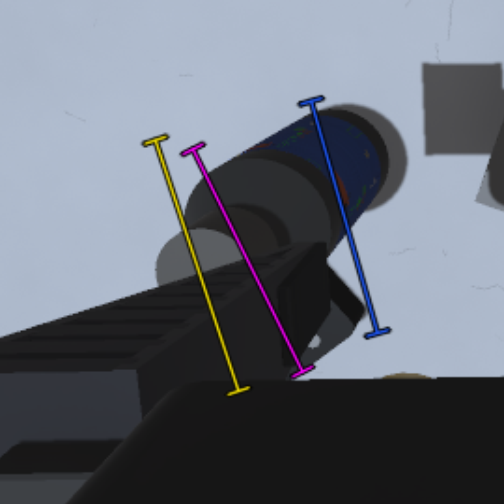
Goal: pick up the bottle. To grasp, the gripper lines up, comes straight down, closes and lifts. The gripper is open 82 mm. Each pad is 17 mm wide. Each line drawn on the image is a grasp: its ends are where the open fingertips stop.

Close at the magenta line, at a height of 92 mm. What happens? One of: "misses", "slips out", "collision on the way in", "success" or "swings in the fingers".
success
